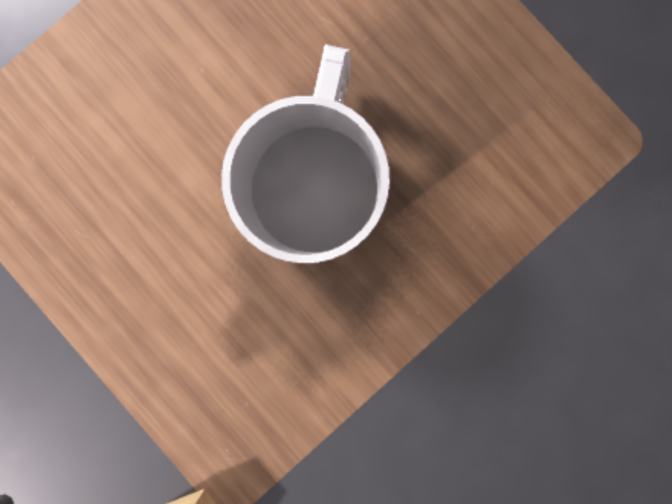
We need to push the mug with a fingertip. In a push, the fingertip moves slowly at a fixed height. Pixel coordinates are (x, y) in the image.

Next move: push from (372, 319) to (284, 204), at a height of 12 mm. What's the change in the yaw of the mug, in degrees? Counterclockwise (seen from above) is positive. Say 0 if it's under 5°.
-40
